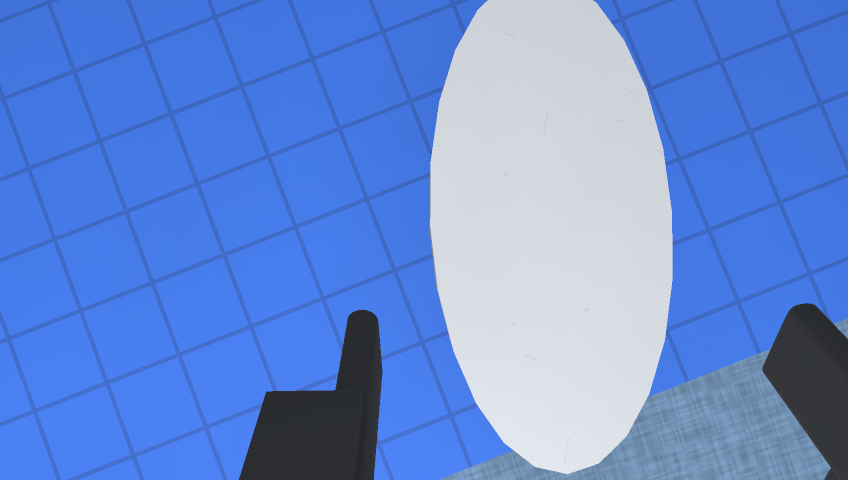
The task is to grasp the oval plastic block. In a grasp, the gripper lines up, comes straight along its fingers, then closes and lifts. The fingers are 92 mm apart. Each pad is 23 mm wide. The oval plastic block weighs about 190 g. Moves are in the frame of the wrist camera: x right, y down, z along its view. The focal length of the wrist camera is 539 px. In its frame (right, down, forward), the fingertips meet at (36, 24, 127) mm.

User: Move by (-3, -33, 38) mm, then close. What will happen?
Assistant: It's held firmly, and lifts cleanly.

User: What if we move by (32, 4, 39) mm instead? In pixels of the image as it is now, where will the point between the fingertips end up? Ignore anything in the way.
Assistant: (643, 329)

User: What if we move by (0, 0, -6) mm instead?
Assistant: (581, 345)

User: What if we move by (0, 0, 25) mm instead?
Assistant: (550, 323)

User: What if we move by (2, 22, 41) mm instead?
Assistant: (546, 385)

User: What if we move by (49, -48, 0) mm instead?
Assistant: (783, 138)

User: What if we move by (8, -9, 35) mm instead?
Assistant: (569, 289)
